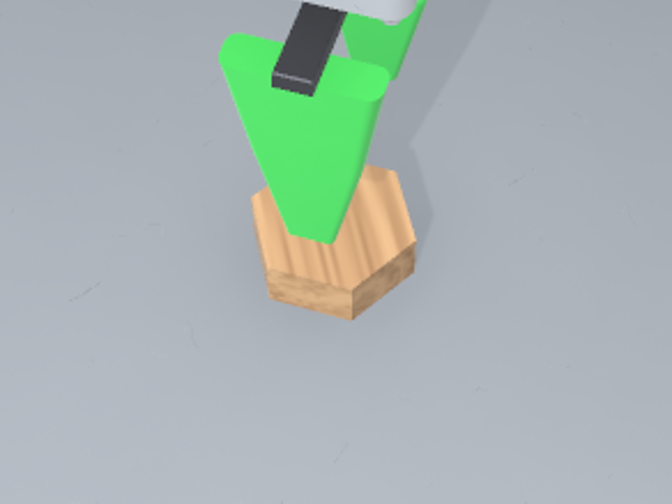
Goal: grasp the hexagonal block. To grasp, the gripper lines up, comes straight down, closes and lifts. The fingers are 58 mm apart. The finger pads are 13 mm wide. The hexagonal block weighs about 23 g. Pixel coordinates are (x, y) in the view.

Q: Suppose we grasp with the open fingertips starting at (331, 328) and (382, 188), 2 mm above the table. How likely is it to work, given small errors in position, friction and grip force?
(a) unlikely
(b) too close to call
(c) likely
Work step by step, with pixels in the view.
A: Way in: clear.
The fingers overlap it by 16 mm from their tips.
Width at the pads: 48 mm
Once gripped, the pads press on it head-on.
Weight: about 23 g
Center of mass: (333, 234), 9 mm horizontally from the middle of where it's gripped
The pads can hold that.
Answer: c
